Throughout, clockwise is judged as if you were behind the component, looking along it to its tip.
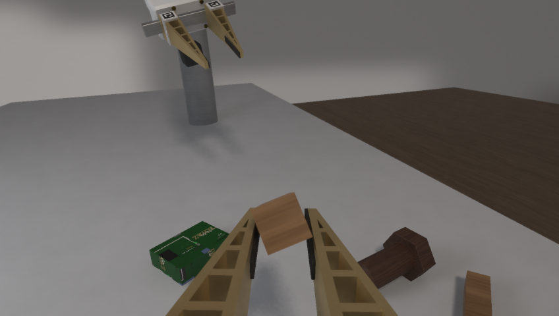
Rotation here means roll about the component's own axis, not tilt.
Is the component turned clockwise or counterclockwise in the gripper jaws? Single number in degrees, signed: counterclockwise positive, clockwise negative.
23
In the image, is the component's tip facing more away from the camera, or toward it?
Away
